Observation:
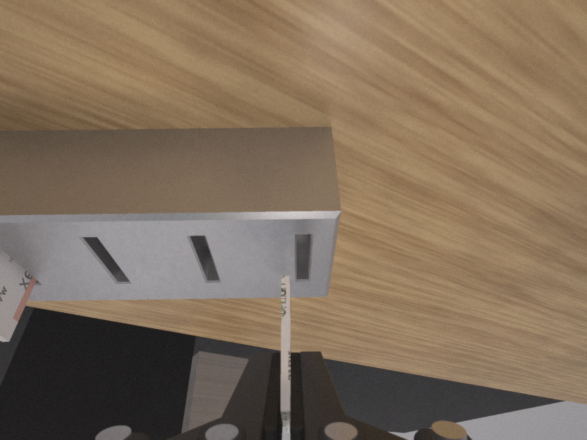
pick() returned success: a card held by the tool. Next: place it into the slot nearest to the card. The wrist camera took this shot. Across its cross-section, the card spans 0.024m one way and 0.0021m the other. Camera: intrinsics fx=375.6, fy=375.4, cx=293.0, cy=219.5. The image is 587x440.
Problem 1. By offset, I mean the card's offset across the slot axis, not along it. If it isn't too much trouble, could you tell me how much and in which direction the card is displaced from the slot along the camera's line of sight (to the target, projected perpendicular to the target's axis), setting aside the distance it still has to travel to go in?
0.9 mm away from the camera
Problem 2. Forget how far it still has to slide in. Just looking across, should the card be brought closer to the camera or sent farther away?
closer
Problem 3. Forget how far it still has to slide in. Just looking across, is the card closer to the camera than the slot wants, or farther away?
farther away
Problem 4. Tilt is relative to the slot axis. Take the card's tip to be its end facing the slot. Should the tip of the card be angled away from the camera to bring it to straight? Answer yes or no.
no
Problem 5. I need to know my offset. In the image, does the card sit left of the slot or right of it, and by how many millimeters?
Left of it, 5.0 mm
